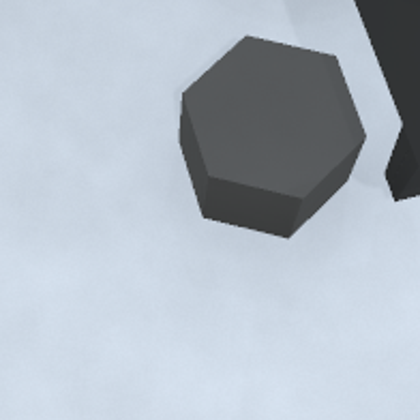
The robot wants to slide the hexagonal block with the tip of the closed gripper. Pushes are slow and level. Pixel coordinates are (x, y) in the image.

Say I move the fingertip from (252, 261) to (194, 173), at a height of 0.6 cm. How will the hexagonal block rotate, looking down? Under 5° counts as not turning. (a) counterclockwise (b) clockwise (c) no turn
b

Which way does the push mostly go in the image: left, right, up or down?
up
